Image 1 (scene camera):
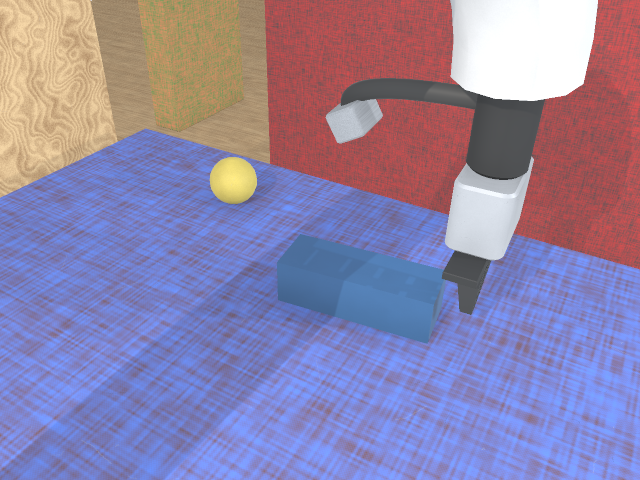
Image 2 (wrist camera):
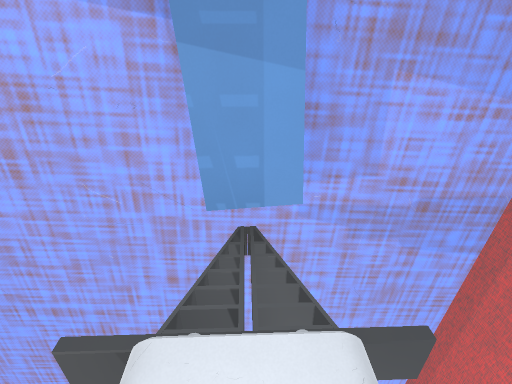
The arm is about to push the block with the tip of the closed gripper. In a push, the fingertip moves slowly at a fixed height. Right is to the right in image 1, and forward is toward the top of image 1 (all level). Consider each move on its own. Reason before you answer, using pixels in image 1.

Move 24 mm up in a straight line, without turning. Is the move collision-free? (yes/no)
Path of the gripper's tip: (466, 309) to (471, 286)
Height above the table: 31 mm to 54 mm
Nothing is in the way.
Answer: yes

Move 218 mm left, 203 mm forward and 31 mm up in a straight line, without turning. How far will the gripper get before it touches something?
Path of the gripper's tip: (466, 309) to (224, 158)
Height above the table: 31 mm to 61 mm
After 19 mm, a finger hits the block at (438, 292).
Answer: About 19 mm

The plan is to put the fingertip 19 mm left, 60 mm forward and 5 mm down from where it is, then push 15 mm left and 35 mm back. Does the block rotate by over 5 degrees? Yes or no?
Center of mass: (360, 285)
Path: (430, 269) to (419, 293)
Looking along the push, its line passes 51 mm left of the center of mass.
Pushing on the left turns it clockwise.
Answer: Yes

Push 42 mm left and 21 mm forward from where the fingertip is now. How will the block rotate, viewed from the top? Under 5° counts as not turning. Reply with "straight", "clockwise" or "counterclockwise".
Center of mass: (360, 285)
Path: (466, 309) to (411, 292)
Looking along the push, its line passes 1 mm right of the center of mass.
That leaves almost no lever to turn it.
Answer: straight

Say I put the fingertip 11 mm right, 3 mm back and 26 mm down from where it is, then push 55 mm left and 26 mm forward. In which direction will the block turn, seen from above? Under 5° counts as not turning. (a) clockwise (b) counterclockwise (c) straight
Center of mass: (360, 285)
Path: (475, 335) to (404, 314)
The line of the push goes through the center of mass.
That leaves almost no lever to turn it.
Answer: c

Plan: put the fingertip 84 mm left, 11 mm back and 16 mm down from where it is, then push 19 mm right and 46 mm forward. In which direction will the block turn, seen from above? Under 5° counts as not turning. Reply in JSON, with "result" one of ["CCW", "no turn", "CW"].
Center of mass: (360, 285)
Path: (361, 332) to (380, 295)
Looking along the push, its line passes 18 mm right of the center of mass.
Pushing on the right turns it counterclockwise.
Answer: {"result": "CCW"}

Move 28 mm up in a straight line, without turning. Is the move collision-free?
Path of the gripper's tip: (466, 309) to (472, 281)
Height above the table: 31 mm to 59 mm
Nothing is in the way.
Answer: Yes

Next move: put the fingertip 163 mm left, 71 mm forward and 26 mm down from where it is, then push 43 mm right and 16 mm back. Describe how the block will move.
Center of mass: (360, 285)
Path: (270, 278) to (317, 290)
The line of the push goes through the center of mass.
That leaves almost no lever to turn it.
Answer: It slides along with almost no turn.
